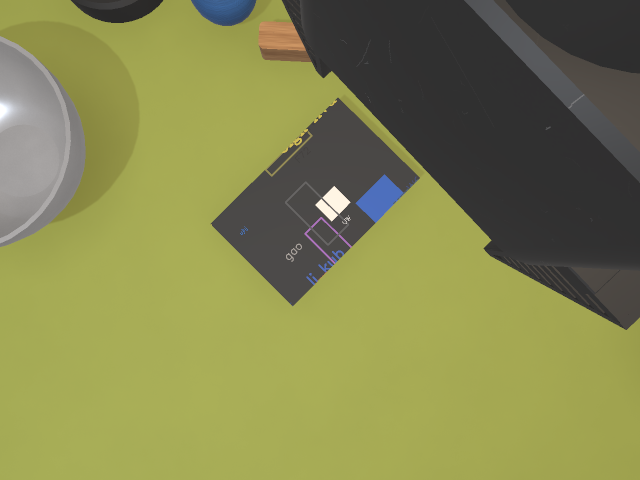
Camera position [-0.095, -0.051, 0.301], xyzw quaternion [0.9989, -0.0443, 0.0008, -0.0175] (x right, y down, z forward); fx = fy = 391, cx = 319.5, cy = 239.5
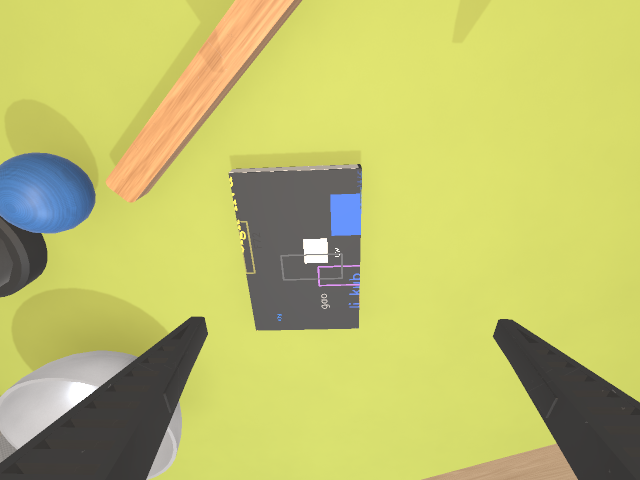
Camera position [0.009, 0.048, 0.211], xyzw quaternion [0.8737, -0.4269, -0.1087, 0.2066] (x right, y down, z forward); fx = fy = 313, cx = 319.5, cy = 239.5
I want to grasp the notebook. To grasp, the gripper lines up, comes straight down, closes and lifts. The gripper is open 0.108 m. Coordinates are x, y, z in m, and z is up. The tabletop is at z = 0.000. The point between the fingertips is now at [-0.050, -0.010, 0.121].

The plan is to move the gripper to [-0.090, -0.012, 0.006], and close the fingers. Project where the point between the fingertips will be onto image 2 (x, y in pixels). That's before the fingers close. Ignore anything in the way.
[306, 252]

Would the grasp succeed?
Yes
